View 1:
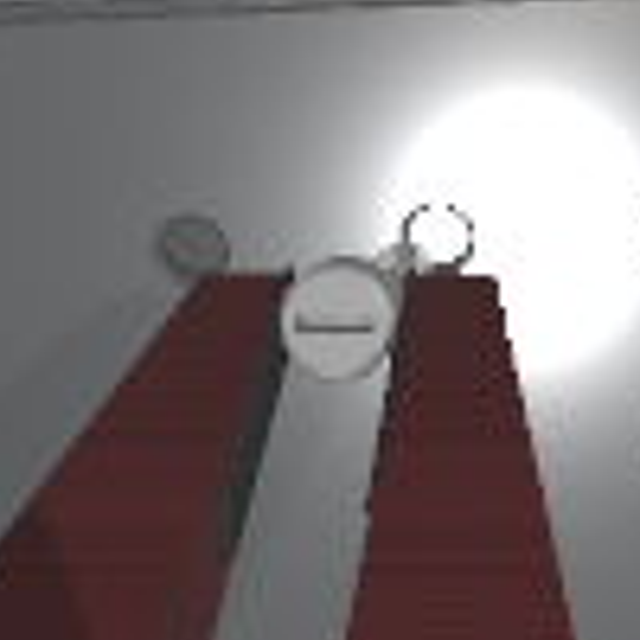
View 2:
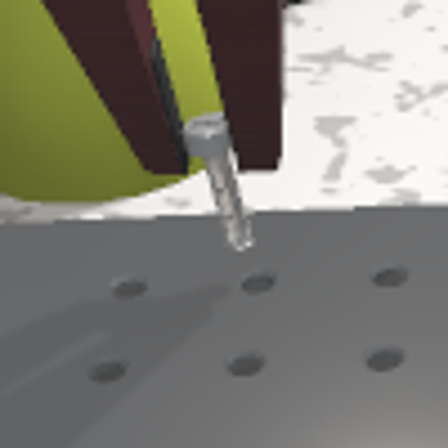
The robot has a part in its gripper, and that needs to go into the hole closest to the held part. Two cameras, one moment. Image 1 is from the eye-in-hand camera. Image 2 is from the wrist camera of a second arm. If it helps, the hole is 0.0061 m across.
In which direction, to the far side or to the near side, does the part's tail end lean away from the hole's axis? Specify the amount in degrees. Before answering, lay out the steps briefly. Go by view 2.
Tip at x=240, y=245
20 mm back along its center line: x=213, y=147
If it were straight, that would be at x=225, y=152
The difference has a component of 8.3 px to the far side
At about 2.93 px/mm, that's 8.3 / 2.93 = 2.8 mm
Its tail end leans asin(2.8 / 20) = 8° that way, so its tip points to the near side
So: Far side, 8°
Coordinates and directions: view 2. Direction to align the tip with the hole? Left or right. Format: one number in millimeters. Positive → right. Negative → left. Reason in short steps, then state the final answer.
Tip at x=240, y=245, hole at x=257, y=280
Gap along the axis ≈ 8.2 mm
Pushed straight in, it lands at x=246, y=281
Its miss has a component of 11.4 px left
Scale that way ≈ 5.37 px/mm
Offset = 11.4 / 5.37 = 2.1 mm
So: 2.1
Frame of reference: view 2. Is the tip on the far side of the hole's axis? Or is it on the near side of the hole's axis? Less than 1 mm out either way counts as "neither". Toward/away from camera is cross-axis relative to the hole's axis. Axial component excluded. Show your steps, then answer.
View 2: tip at x=240, y=245, hole at x=257, y=280
View 1: tip at x=407, y=265, hole at x=437, y=240
Let g be the gap along the axis, d the offset away from view 2's camera, and s the offset to the right in view 2
s ≈ -2.1 mm
In view 2 it looks 7.0 mm out along the axis: 0.82 g + 0.58 d = 7.0
In view 1 it looks 3.1 mm out along the axis: 0.3 g - 0.82 d - 0.49 s = 3.1
Solving: g = 8.2 mm, d = 0.5 mm
So: neither
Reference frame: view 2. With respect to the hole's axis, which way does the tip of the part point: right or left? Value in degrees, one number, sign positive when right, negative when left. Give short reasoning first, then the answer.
Tip at x=240, y=245
20 mm back along its center line: x=213, y=147
If it were straight, that would be at x=225, y=152
The difference has a component of 10.8 px left
At about 5.65 px/mm, that's 10.8 / 5.65 = 1.9 mm
Its tail end leans asin(1.9 / 20) = 5° that way, so its tip points right
So: 5
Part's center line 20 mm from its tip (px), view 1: x=350, y=311
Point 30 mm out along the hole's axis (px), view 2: x=236, y=143
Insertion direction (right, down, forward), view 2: [0.06, 0.78, 0.62]
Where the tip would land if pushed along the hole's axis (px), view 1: x=415, y=240
